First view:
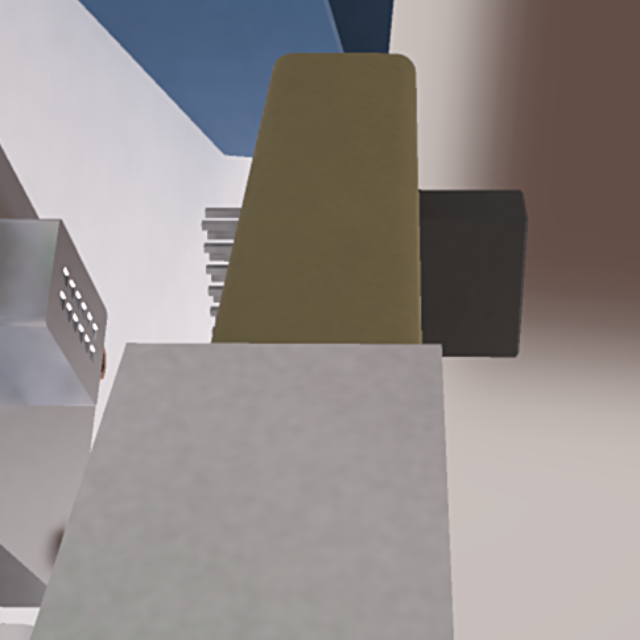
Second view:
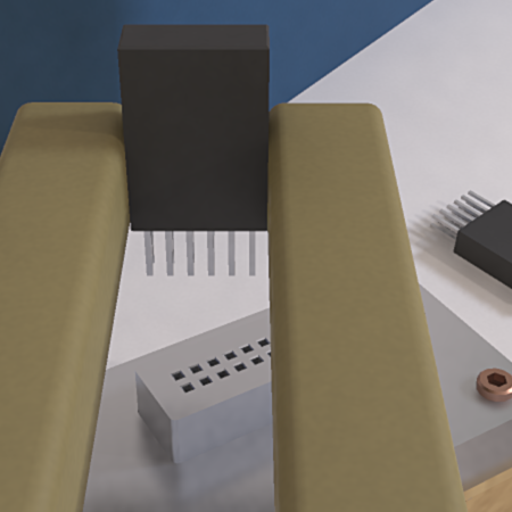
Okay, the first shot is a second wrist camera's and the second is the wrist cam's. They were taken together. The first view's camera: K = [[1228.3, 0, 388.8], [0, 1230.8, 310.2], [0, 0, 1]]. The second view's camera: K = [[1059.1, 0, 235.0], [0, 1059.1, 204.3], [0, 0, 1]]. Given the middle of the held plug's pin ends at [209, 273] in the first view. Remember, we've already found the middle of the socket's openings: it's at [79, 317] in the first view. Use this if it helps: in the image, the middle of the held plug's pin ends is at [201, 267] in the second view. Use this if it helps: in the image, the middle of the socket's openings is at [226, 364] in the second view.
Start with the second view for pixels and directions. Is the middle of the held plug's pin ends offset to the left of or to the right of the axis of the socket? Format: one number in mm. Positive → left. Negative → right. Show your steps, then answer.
Tip at [201, 267], socket at [226, 364]
Gap along the axis ≈ 12.9 mm
Pushed straight in, it lands at [203, 345]
Its miss has a component of 22.4 px left
Scale that way ≈ 7.65 px/mm
Offset = 22.4 / 7.65 = 2.9 mm
So: 2.9
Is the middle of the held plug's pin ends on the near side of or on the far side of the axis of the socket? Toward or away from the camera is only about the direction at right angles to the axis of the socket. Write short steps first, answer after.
The second view: tip at [201, 267], socket at [226, 364]
The first view: tip at [209, 273], socket at [79, 317]
Let g be the gap along the axis, d the offset away from the second view's camera, and s the offset to the right in the second view
s ≈ -2.9 mm
In the second view it looks 12.0 mm out along the axis: 0.74 g + 0.67 d + 0.01 s = 12.0
In the first view it looks 12.8 mm out along the axis: 0.97 g + 0.2 d + 0.15 s = 12.8
Solving: g = 12.9 mm, d = 3.7 mm
So: far side
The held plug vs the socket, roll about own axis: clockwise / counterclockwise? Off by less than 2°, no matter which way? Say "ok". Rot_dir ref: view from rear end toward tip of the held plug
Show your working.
Across its tip, its midline runs from [147, 267] to [255, 268]
Matched to the socket, that would run from [153, 284] to [247, 251]
So it's rolled about 31° clockwise
So: clockwise
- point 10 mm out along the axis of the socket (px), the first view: [178, 318]
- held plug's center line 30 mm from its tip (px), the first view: [503, 274]
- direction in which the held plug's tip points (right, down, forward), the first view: [-1.00, -0.01, 0.01]
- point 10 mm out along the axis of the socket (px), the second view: [225, 304]
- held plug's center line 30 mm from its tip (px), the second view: [195, 49]
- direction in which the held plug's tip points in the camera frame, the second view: [0.01, 0.83, 0.56]
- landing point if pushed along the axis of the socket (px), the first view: [82, 272]
